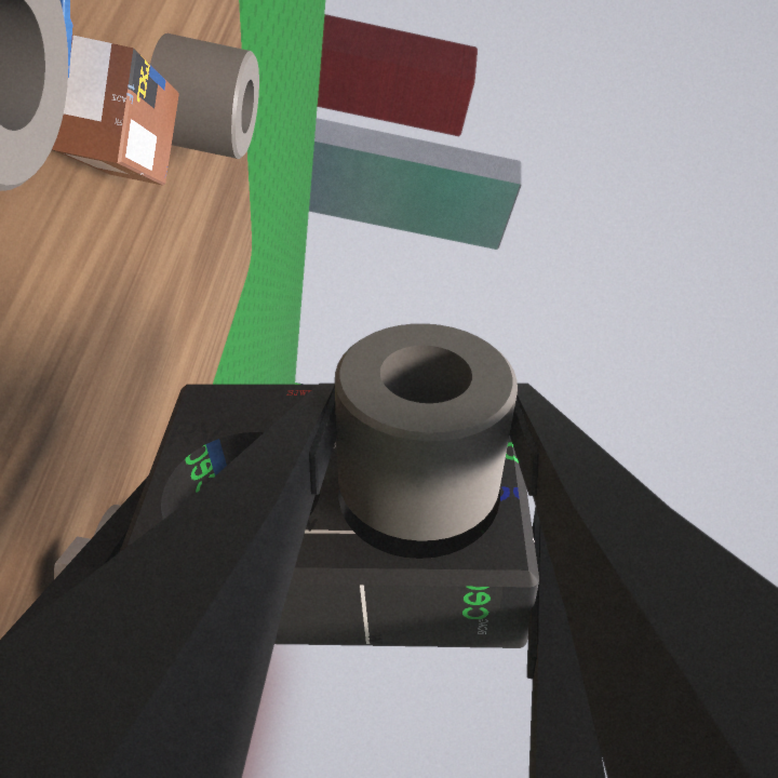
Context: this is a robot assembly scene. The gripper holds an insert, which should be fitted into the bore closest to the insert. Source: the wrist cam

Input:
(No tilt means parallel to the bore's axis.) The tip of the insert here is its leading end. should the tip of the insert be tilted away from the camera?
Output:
yes
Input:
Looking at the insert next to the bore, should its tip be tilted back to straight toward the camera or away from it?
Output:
Its tip should be tilted back away from the camera.
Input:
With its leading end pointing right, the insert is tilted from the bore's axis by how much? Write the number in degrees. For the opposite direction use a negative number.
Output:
-3
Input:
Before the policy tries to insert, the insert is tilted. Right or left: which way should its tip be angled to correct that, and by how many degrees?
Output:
Right, 3 degrees
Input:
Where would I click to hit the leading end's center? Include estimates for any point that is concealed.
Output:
x=418, y=475
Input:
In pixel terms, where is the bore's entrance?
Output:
x=419, y=490
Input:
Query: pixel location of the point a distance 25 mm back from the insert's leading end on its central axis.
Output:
x=425, y=381
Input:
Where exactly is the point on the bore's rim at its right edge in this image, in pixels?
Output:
x=499, y=490
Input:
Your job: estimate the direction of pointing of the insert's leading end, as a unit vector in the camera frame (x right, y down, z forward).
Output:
[-0.02, 0.76, 0.65]
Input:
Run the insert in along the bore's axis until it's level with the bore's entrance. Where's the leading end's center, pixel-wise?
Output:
x=418, y=489
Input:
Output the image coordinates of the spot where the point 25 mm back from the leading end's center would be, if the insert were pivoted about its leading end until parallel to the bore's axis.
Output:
x=418, y=384
